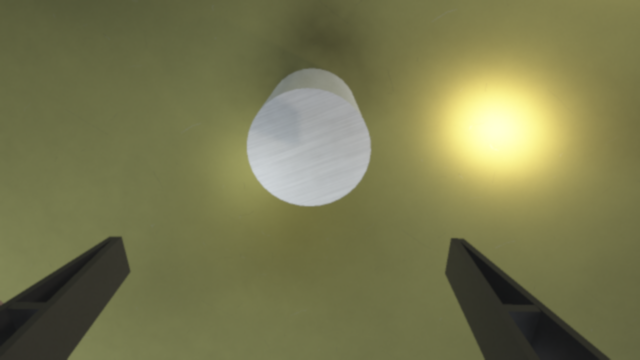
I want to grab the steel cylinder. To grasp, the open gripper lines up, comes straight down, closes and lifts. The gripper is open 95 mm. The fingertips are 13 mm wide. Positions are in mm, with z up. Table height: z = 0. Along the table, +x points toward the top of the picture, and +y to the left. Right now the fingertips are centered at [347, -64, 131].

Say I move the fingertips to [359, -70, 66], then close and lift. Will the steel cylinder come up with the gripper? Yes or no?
Yes
